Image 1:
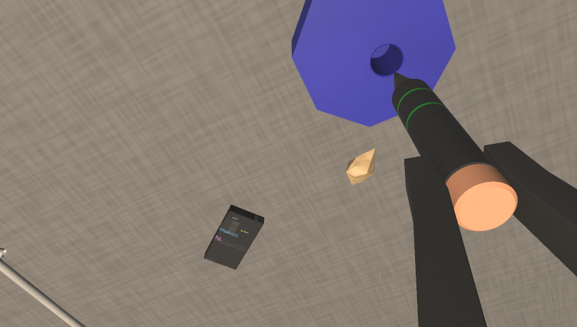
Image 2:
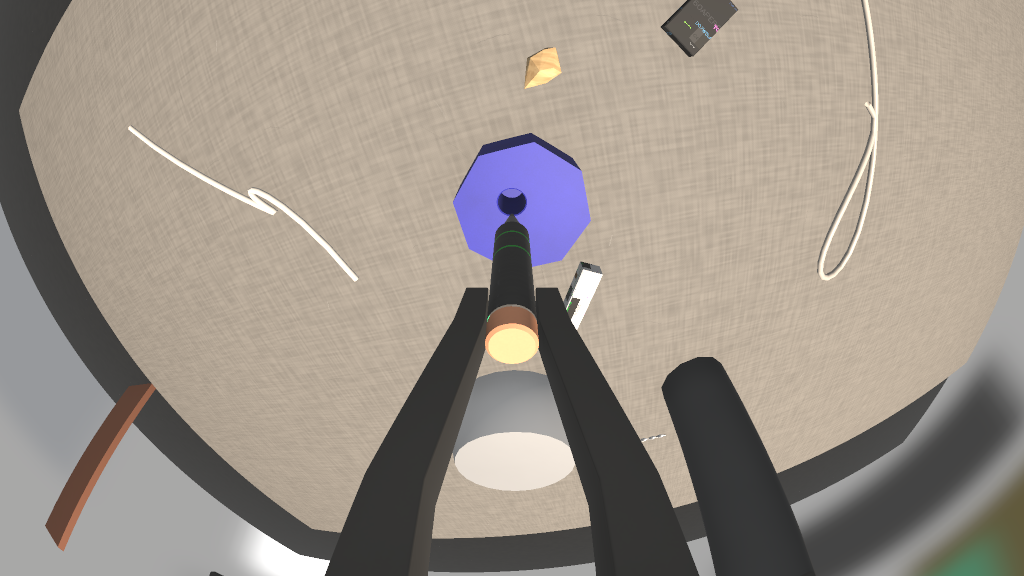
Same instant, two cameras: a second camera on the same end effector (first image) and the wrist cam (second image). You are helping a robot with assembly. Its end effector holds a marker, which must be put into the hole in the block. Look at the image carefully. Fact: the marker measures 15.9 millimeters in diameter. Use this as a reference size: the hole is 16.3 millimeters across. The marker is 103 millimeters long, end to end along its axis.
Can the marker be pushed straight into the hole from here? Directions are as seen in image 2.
Yes. It's lined up and straight, so slide it straight in.
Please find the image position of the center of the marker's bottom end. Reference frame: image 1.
(395, 74)
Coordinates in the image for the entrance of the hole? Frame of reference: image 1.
(387, 60)
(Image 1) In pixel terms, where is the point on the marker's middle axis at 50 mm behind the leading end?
(426, 119)
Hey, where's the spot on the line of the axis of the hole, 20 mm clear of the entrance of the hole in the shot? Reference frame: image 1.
(395, 73)
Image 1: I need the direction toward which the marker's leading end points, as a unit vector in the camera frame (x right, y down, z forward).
[0.00, -0.52, 0.85]
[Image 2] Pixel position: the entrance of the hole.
(511, 202)
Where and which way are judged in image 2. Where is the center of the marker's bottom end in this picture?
(511, 214)
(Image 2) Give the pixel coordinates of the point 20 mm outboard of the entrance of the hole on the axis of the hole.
(511, 214)
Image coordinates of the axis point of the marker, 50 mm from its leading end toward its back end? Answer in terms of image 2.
(511, 259)
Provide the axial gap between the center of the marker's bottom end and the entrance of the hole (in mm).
20.2 mm
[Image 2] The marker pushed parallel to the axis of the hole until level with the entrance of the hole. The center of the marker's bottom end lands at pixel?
(511, 202)
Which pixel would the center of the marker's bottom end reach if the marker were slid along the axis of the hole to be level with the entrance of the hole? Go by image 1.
(386, 61)
